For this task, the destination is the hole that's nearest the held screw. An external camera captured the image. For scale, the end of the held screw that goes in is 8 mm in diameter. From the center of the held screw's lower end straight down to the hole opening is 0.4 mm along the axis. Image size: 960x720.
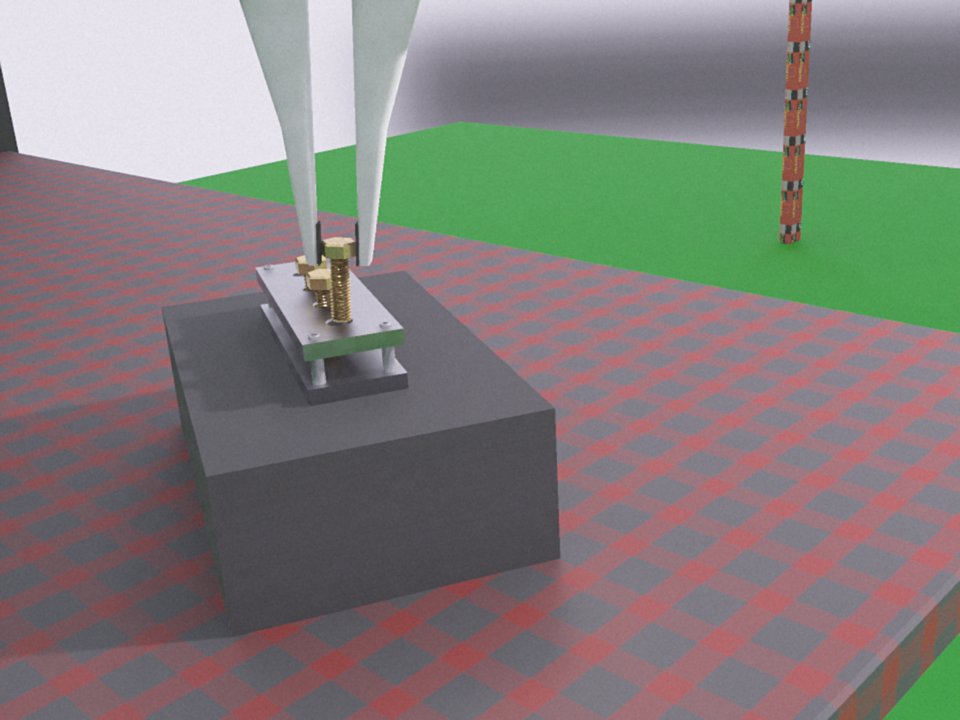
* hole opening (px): (339, 321)
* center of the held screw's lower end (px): (341, 319)
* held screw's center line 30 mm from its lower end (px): (338, 244)
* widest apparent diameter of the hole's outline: 24 px
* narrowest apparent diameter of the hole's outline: 8 px
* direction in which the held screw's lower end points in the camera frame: [-0.01, 0.94, 0.33]
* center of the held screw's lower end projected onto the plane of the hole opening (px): (341, 320)
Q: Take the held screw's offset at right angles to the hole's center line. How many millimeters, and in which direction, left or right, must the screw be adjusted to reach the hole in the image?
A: 1 mm, left
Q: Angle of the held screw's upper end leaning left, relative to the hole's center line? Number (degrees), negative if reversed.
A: -4
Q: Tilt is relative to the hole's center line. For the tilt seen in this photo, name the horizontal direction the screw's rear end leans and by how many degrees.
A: Right, 4°
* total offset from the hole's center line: 0.1 cm
